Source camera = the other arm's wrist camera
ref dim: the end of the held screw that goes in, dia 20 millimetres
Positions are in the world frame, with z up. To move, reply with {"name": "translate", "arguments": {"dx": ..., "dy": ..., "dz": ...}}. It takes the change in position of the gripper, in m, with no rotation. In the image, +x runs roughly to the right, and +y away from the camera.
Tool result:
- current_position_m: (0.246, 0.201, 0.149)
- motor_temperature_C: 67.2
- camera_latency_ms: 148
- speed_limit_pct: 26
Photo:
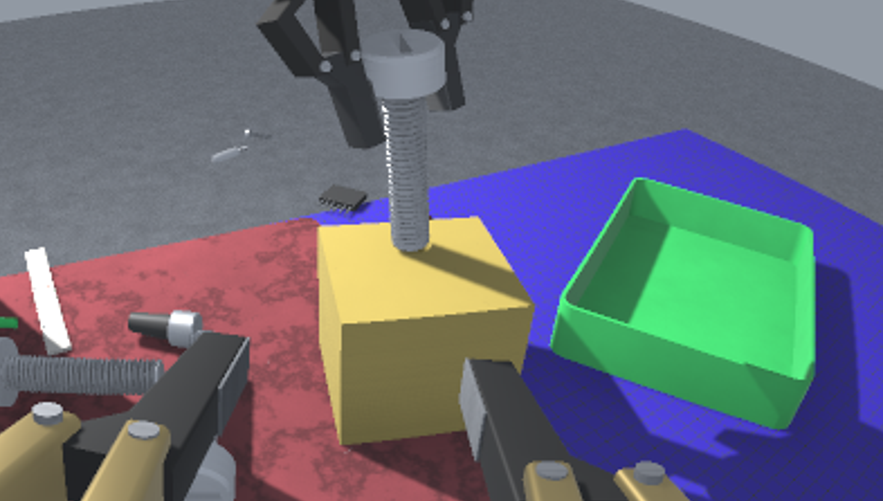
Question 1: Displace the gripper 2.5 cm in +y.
{"name": "translate", "arguments": {"dx": 0.000, "dy": 0.025, "dz": 0.000}}
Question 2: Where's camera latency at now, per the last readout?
148 ms
